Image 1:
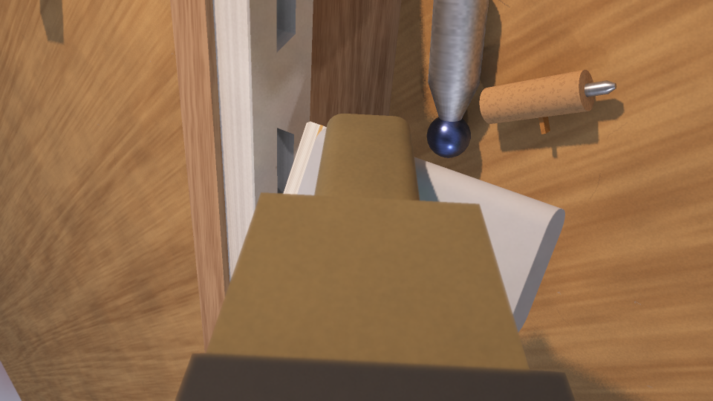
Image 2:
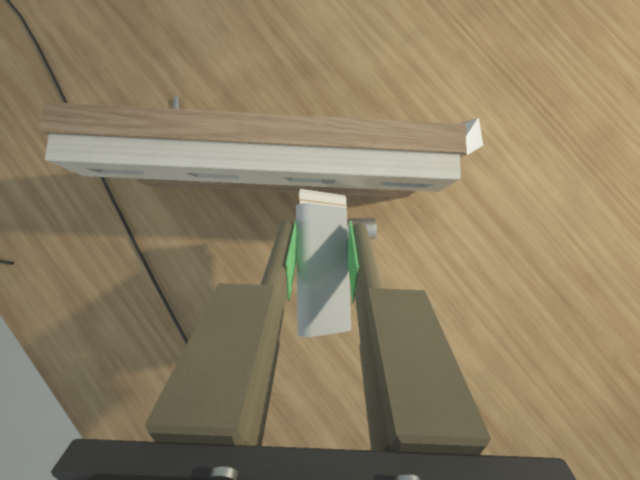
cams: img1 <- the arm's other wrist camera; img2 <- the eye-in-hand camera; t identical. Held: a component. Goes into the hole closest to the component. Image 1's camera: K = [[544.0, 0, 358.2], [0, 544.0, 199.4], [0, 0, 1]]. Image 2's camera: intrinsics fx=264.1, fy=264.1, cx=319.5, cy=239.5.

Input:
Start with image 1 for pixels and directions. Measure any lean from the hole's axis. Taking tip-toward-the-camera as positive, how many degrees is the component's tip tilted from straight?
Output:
-3 degrees

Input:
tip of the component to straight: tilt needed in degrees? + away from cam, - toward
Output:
-3°

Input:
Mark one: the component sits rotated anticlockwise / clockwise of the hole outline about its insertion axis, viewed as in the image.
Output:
clockwise

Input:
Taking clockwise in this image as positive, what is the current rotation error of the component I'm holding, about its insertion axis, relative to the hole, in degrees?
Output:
+27°

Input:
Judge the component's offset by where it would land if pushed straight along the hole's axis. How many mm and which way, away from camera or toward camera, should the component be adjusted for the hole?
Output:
6 mm away from the camera.

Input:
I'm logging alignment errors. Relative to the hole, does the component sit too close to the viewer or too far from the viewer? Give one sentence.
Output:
It sits too close to the viewer.

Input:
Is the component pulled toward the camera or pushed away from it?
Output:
pulled

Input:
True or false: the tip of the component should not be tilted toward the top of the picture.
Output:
False

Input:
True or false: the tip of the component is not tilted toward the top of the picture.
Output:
True

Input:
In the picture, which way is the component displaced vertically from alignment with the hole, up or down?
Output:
Up
